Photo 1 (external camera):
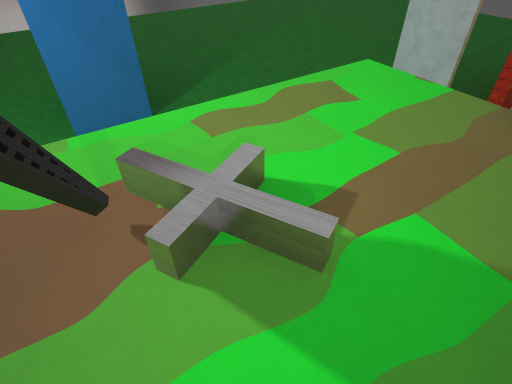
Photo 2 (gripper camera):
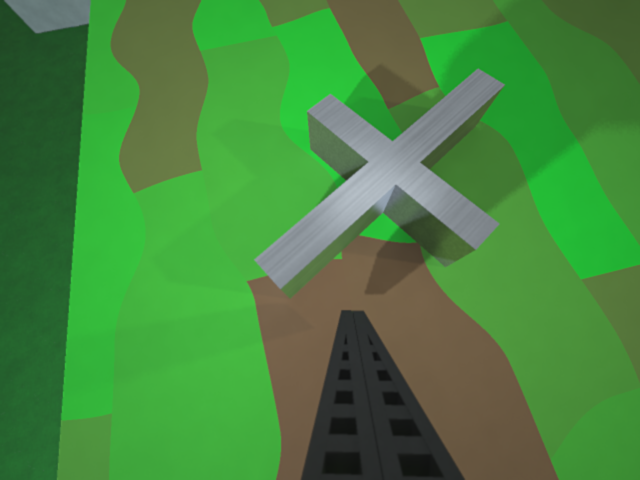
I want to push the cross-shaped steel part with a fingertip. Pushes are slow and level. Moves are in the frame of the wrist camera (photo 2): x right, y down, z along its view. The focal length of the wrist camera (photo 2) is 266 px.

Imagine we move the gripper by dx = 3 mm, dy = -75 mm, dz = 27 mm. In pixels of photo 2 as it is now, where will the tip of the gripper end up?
(351, 155)

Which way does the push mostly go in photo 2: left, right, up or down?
up

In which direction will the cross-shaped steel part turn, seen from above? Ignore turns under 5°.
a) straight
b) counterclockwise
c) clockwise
c

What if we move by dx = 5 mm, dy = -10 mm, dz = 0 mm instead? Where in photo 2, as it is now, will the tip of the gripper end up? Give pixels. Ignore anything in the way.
(364, 297)
